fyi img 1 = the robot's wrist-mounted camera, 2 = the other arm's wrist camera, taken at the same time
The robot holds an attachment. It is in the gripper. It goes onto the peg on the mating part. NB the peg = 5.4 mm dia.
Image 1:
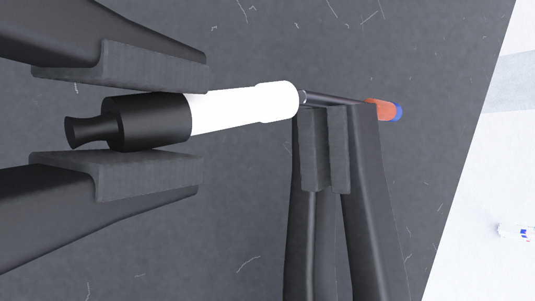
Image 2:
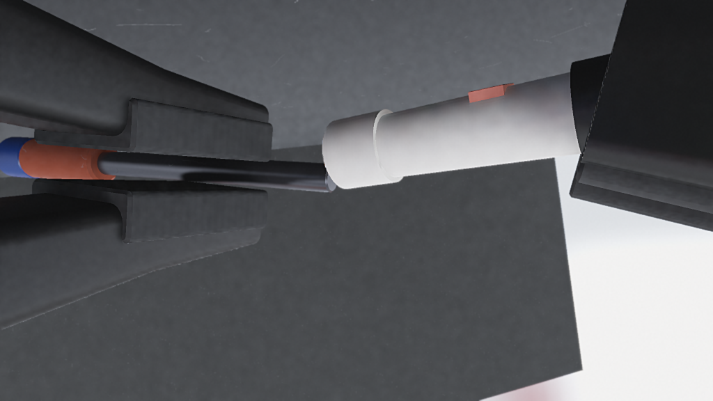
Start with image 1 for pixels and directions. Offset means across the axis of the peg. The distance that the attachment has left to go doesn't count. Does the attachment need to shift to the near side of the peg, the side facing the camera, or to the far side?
near
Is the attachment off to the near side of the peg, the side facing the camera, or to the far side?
far
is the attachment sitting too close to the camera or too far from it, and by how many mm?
too far from the camera, 4.2 mm
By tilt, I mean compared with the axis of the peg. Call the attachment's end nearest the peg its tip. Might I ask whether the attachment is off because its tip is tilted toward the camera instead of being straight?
Yes
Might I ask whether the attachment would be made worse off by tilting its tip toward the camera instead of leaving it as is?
Yes
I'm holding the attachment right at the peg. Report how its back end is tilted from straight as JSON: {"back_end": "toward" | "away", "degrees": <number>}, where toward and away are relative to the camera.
{"back_end": "away", "degrees": 8}
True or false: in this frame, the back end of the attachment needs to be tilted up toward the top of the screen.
True
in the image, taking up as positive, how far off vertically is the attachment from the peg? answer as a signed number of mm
-1.5 mm
